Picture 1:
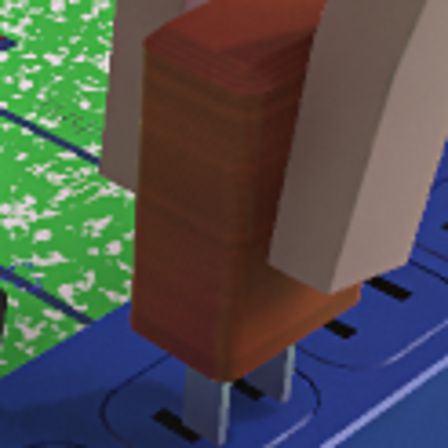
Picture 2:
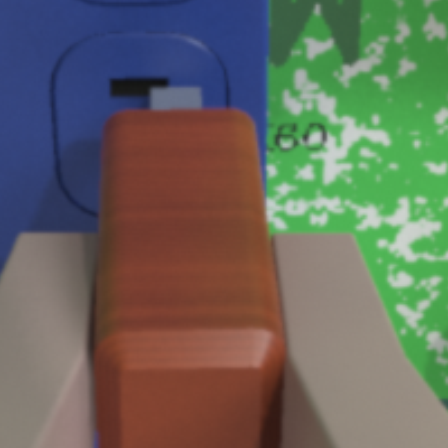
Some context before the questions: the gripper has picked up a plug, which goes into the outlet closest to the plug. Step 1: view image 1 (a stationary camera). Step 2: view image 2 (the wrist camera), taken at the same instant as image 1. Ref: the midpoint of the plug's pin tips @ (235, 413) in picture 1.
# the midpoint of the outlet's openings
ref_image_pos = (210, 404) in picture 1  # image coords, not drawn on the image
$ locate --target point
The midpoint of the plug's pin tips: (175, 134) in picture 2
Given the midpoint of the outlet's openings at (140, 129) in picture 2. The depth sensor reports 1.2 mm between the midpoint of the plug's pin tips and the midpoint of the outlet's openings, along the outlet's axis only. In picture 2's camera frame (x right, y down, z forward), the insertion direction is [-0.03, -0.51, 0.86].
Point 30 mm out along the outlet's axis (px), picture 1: (221, 220)
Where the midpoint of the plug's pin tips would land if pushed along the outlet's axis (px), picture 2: (175, 129)
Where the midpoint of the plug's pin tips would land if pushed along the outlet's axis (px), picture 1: (235, 420)
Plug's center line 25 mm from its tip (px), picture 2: (180, 245)
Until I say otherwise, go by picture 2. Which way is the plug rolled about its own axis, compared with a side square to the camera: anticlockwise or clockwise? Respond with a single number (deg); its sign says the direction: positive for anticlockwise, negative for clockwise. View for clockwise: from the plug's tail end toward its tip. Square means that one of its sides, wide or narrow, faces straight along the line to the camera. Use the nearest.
-2.1
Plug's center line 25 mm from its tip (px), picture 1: (249, 261)
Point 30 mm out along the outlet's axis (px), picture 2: (137, 265)
